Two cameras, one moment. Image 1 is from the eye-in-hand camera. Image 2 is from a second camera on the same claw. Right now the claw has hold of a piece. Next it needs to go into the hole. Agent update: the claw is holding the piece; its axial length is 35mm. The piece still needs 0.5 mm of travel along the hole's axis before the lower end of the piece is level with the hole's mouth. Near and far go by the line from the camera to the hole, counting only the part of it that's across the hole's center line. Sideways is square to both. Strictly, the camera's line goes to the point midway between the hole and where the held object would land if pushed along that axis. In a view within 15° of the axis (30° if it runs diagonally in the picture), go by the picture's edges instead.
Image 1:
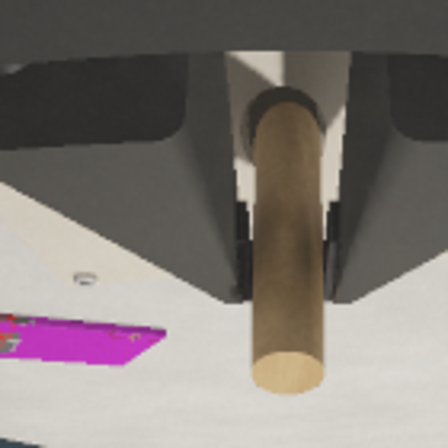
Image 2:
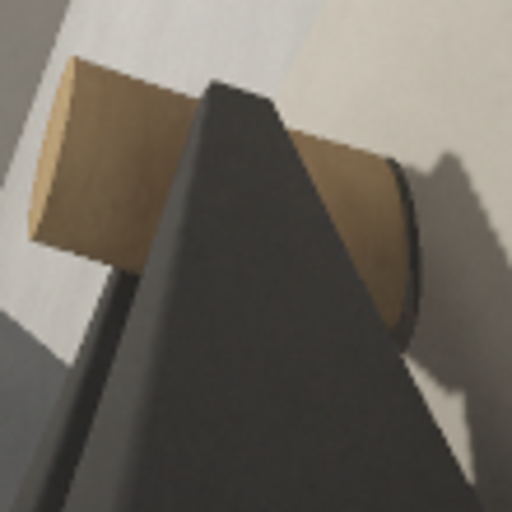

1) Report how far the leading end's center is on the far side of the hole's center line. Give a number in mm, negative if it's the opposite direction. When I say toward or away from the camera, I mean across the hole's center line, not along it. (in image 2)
1.9

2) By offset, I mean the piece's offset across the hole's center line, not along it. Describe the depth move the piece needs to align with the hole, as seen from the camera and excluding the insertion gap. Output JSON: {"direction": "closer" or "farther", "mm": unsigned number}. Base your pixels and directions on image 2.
{"direction": "closer", "mm": 1.9}

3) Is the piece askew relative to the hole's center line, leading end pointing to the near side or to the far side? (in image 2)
far side

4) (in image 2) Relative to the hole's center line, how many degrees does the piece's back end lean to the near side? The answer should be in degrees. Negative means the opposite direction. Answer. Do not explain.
3.0
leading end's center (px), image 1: (287, 147)
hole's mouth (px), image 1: (284, 137)
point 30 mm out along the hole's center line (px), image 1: (295, 332)
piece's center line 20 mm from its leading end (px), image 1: (287, 270)
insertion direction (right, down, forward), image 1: [-0.05, -0.98, 0.20]
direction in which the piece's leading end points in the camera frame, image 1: [0.00, -0.98, 0.22]
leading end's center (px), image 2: (379, 239)
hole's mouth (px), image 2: (387, 252)
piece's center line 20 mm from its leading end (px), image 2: (198, 189)
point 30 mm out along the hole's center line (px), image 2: (102, 178)
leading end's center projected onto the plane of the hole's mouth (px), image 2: (383, 240)
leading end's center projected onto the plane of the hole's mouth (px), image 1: (287, 144)
